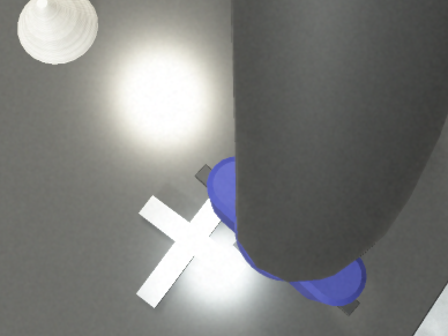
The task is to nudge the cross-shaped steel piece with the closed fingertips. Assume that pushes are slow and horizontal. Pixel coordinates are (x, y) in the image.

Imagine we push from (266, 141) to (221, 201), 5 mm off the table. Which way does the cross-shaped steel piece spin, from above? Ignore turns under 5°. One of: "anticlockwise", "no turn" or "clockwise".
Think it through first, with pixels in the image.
In the image, it goes mostly down.
The center of mass is at (192, 239).
The push's line passes through the center of mass.
Pushing down, through the center of mass, slides it with almost no turn.
Answer: no turn
